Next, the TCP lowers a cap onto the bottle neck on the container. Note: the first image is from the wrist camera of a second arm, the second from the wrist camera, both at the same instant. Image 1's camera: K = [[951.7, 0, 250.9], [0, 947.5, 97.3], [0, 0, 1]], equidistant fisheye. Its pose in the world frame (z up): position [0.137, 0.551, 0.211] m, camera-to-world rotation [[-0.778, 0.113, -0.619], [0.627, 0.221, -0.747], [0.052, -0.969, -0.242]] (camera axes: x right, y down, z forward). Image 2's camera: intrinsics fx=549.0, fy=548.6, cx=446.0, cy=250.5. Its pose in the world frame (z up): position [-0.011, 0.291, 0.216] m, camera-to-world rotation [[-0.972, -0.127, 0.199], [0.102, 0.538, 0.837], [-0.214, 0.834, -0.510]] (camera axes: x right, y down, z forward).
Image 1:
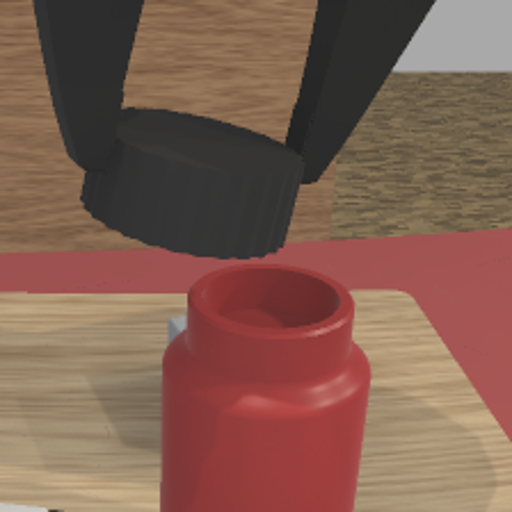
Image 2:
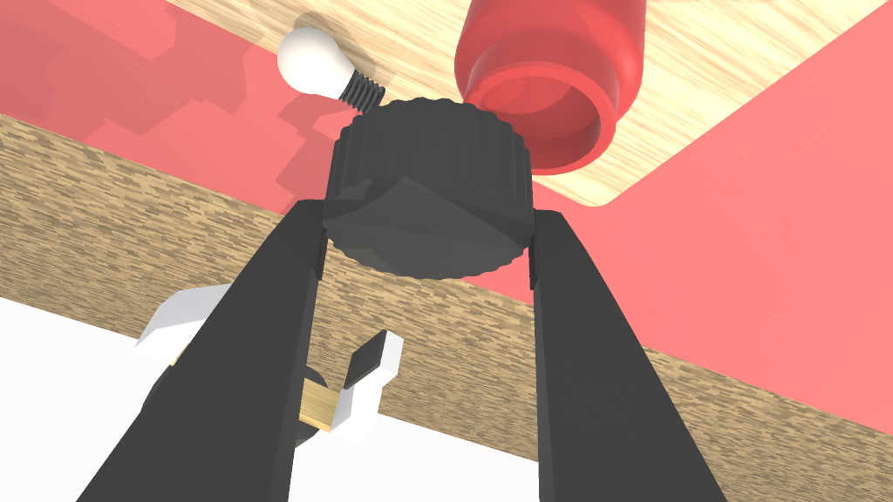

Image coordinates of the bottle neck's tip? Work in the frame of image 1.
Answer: x=271, y=296
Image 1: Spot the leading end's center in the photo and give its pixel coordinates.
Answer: x=183, y=216
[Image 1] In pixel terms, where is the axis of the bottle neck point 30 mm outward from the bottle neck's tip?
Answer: x=279, y=179
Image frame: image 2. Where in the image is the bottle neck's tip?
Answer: x=535, y=126
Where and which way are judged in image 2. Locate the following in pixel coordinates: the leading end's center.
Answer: x=432, y=167
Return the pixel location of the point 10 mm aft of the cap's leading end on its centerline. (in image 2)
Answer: x=430, y=202
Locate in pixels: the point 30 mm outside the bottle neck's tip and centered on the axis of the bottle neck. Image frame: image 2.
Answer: x=519, y=219
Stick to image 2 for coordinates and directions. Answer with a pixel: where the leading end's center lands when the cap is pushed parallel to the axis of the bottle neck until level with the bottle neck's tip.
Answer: x=452, y=101
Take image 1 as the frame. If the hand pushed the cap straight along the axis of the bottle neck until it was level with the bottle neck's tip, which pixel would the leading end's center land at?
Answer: x=180, y=307
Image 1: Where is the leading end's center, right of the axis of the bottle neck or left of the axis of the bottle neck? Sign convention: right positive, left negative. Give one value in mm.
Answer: -21.2
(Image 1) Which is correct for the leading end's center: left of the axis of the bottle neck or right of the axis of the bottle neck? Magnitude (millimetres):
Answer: 21.2 mm left
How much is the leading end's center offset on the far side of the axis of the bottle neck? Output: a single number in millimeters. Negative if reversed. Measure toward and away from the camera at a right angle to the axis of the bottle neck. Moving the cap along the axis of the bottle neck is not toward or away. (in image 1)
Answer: -8.5
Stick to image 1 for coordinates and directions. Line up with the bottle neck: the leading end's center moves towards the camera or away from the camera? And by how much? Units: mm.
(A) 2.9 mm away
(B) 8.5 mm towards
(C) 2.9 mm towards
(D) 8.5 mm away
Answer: D
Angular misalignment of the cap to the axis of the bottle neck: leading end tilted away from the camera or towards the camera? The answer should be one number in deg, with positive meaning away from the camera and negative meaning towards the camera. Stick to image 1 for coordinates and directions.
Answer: -3
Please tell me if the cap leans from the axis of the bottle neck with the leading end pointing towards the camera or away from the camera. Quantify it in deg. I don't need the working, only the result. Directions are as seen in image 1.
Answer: 3 degrees towards
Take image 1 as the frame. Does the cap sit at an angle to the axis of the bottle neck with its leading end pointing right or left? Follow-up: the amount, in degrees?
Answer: 10 degrees left
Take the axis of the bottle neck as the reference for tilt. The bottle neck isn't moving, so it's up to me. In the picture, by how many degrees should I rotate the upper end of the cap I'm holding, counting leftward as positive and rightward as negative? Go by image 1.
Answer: 10°
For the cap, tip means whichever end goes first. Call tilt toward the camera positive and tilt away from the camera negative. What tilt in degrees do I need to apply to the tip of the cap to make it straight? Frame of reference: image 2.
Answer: -2°
